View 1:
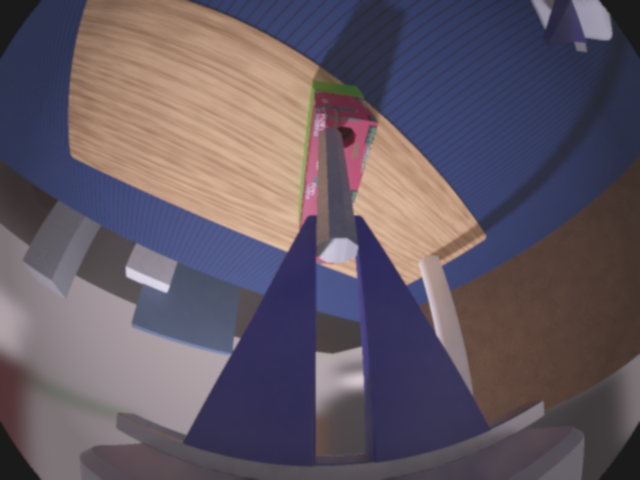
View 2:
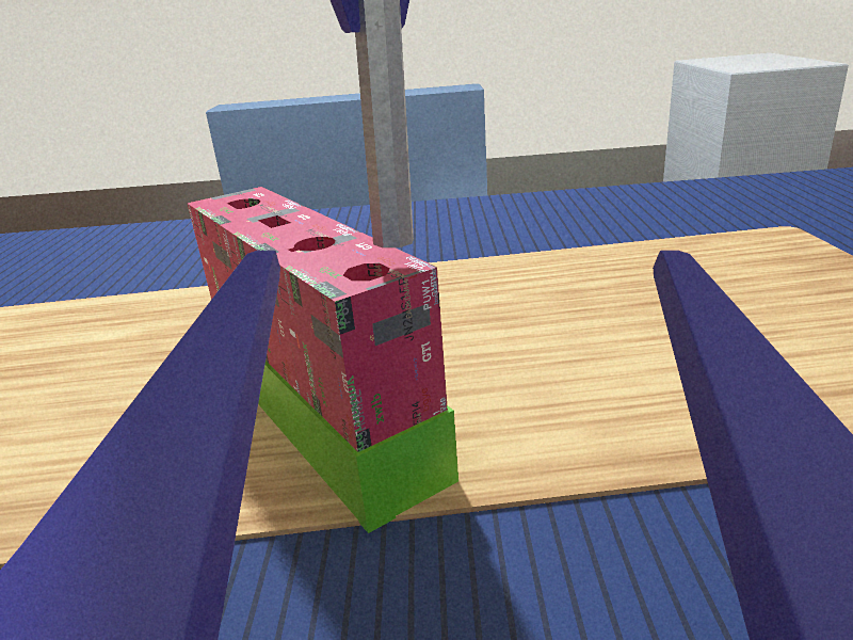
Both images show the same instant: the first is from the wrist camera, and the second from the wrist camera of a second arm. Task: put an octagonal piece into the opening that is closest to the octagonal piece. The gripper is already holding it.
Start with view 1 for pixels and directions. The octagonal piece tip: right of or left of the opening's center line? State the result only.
left

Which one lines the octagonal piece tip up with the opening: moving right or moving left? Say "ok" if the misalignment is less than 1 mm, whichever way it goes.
right

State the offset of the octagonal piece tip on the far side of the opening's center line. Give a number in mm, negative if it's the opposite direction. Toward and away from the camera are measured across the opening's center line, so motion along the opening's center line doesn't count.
-6.1

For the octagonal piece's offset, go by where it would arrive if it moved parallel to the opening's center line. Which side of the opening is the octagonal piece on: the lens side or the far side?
the lens side

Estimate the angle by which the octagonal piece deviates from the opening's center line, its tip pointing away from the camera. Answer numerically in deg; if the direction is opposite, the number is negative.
0.7

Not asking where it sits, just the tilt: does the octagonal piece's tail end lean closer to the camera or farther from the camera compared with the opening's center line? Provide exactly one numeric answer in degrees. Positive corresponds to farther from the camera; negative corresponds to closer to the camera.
-0.7

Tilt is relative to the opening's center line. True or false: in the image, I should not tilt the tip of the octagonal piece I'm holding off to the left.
False

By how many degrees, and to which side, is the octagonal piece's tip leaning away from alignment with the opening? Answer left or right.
2.0 degrees, right
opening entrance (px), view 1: [343, 137]
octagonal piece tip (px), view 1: [329, 137]
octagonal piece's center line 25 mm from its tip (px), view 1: [331, 159]
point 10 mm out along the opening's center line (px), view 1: [345, 144]
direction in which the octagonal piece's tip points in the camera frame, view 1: [0.00, -0.78, 0.63]
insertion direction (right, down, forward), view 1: [-0.03, -0.78, 0.62]
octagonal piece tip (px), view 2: [393, 241]
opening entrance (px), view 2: [366, 271]
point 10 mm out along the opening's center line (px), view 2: [362, 243]
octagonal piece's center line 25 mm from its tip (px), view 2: [388, 164]
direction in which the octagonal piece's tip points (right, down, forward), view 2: [0.05, 0.90, 0.43]
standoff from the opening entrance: 8.6 mm
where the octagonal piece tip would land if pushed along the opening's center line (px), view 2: [396, 266]
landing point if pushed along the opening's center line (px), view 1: [328, 131]
